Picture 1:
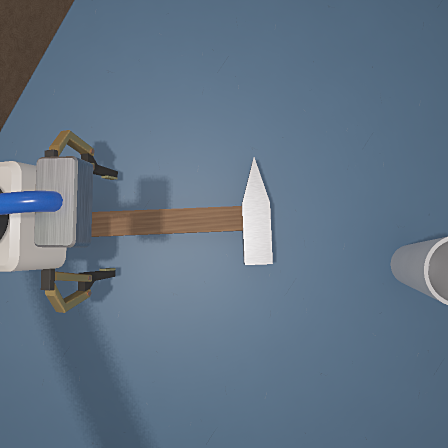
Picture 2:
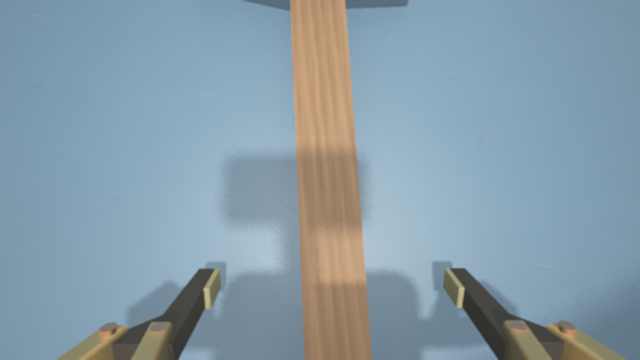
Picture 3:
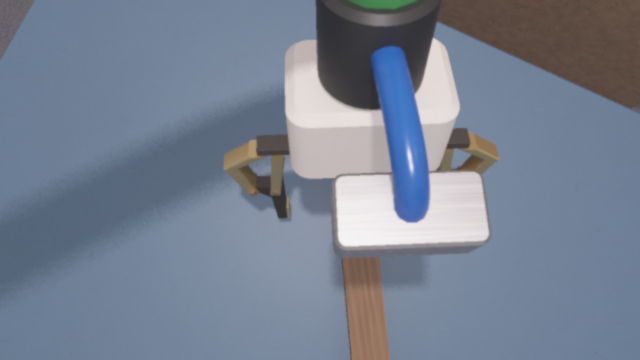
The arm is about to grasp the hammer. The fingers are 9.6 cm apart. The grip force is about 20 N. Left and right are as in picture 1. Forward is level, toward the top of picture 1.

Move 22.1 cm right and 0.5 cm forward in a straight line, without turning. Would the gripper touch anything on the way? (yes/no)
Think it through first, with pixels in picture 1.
Path of the gripper's tip: [113, 223] to [316, 219]
Height above the table: 1.3 cm to 1.3 cm
After 14.3 cm, a finger hits the hammer at [248, 176].
Answer: yes
